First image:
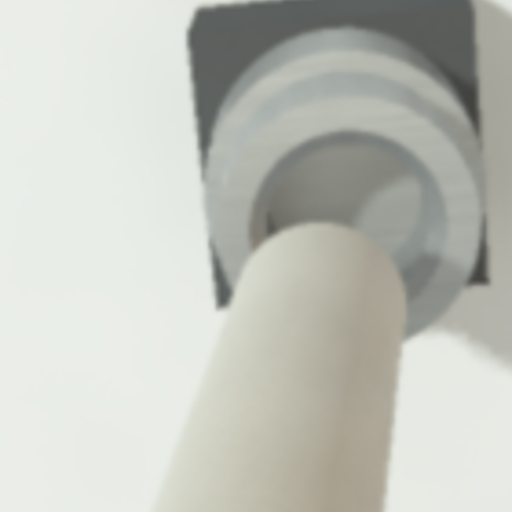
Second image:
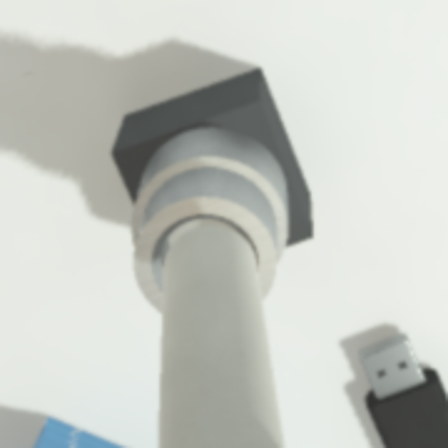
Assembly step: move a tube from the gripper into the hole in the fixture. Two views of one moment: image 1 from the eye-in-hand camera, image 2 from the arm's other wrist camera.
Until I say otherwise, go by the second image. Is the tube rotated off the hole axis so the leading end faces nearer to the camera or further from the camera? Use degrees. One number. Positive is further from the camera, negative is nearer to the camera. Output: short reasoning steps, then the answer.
Leading end at (210, 269)
50 mm back along its center line: (219, 410)
If it were straight, that would be at (191, 430)
The difference has a component of 21.6 px nearer to the camera
At about 6.63 px/mm, that's 21.6 / 6.63 = 3.3 mm
Its rear end leans asin(3.3 / 50) = 4° that way, so its leading end points further from the camera
Answer: 4
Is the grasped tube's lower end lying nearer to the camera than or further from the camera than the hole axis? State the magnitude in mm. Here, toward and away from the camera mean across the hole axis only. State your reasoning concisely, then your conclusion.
The second image: leading end at (210, 269), hole at (205, 263)
The first image: leading end at (320, 306), hole at (348, 229)
Let g be the gap along the axis, d the offset away from the second image's camera, and s the offset to the right in the second image
s ≈ 1.0 mm
In the second image it looks 0.8 mm out along the axis: 0.42 g + 0.91 d = 0.8
In the first image it looks 6.6 mm out along the axis: 0.24 g - 0.85 d - 0.48 s = 6.6
Solving: g = 12.4 mm, d = -4.8 mm
Answer: 4.8 mm nearer
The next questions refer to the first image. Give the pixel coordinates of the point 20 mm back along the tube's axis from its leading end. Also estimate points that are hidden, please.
(302, 380)
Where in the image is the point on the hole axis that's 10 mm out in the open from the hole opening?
(350, 254)
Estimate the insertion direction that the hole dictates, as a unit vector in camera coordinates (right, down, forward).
[0.06, -0.38, 0.92]
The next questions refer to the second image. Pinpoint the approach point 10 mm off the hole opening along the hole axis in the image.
(202, 288)
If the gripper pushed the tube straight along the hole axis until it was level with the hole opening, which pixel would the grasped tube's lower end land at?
(213, 239)
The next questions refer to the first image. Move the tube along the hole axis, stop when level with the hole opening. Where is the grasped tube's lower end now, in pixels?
(319, 271)
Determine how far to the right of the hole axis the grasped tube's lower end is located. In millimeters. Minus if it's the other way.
-2.7
